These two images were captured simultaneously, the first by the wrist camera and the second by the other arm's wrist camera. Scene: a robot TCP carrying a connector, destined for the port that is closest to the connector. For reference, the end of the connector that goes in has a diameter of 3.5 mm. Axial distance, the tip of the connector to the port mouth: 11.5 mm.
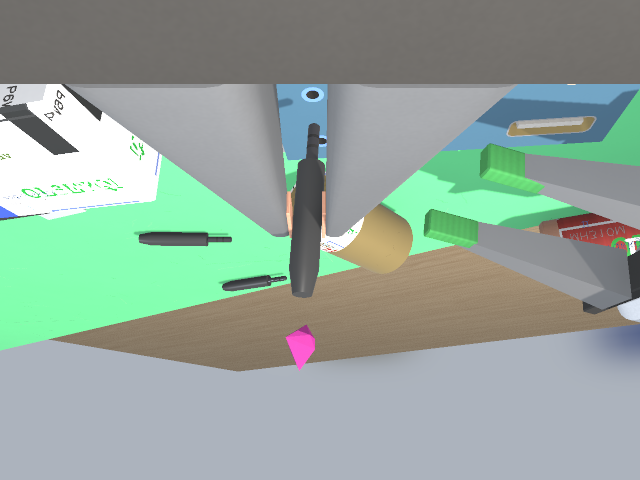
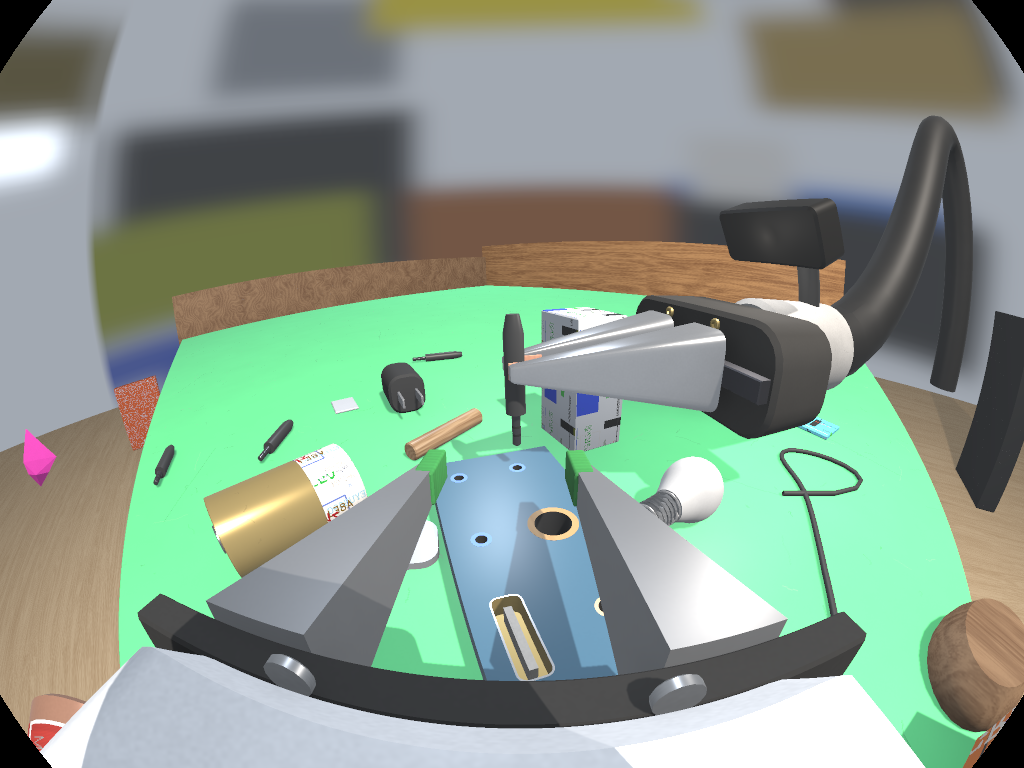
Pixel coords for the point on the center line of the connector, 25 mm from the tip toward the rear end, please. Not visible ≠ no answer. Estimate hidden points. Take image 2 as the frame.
[514, 386]

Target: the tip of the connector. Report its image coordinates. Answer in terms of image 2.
[516, 444]

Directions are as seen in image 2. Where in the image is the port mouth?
[517, 467]

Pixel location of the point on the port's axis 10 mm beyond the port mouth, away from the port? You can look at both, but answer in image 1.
[312, 121]

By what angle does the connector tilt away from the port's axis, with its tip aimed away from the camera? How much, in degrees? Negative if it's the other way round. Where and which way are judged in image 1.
0

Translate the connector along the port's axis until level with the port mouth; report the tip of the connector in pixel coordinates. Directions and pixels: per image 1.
[314, 94]

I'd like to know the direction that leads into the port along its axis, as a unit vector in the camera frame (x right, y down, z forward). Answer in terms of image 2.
[0.03, 0.95, 0.32]

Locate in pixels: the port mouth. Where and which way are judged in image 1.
[312, 94]

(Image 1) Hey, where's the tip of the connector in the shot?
[314, 125]

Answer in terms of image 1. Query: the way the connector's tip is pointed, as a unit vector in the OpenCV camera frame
[0.05, -0.92, 0.39]

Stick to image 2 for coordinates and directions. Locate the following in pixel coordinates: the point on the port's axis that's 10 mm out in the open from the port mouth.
[516, 447]

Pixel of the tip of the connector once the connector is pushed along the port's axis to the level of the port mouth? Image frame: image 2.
[517, 468]

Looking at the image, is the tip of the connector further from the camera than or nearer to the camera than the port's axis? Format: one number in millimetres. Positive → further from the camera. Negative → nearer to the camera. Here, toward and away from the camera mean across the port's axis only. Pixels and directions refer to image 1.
0.0
